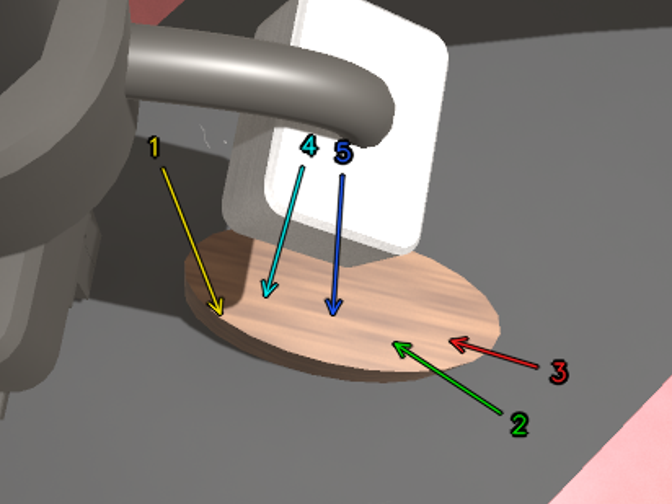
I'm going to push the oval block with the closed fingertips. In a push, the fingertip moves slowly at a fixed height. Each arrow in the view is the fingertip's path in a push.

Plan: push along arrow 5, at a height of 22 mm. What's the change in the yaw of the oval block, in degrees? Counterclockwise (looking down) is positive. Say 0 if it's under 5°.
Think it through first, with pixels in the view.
The push goes from (342, 175) to (332, 313).
In the view, it goes mostly down.
The center of mass is at (332, 307).
The push's line passes through the center of mass.
Pushing down, through the center of mass, slides it with almost no turn.
Answer: 0
